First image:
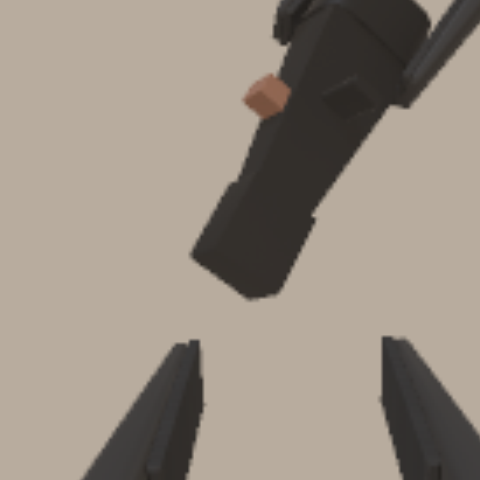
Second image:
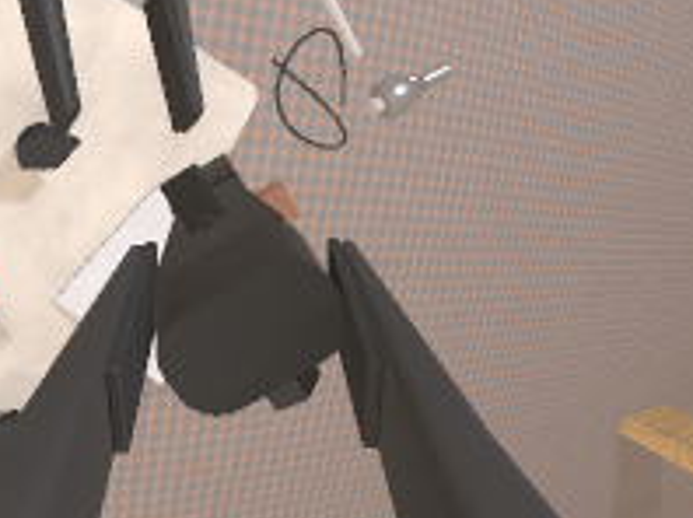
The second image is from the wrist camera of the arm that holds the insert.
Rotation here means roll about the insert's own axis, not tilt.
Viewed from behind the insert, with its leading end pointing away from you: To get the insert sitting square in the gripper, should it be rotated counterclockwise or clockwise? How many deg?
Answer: clockwise, 30°
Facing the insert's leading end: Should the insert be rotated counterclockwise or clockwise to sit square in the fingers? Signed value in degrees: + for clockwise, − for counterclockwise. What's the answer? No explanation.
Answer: -30
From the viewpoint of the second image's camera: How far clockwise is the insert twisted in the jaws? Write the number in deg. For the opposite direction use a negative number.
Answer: -30
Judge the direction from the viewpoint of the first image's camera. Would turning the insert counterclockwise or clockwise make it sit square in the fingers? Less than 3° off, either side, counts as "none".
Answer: counterclockwise
